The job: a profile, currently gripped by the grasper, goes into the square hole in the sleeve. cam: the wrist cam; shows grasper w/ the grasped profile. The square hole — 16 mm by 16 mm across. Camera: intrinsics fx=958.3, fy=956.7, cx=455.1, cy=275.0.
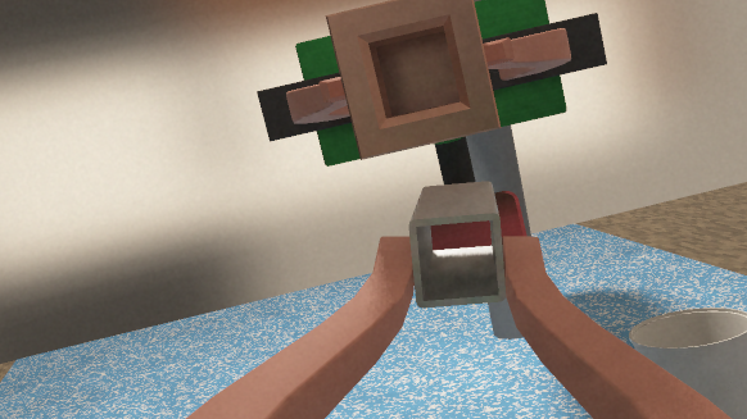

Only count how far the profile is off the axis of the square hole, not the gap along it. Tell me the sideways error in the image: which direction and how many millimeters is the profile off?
Right, 9.5 mm
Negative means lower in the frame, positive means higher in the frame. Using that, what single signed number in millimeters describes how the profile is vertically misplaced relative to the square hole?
-30.4 mm
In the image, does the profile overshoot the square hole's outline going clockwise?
Yes.
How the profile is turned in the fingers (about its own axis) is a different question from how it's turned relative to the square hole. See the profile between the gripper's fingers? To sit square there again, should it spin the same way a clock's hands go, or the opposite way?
It should spin the same way as a clock's hands, by 5°.
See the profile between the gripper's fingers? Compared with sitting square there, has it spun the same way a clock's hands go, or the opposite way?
It has spun the opposite way to a clock's hands, by 5°.
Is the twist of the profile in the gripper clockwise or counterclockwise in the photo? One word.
counterclockwise
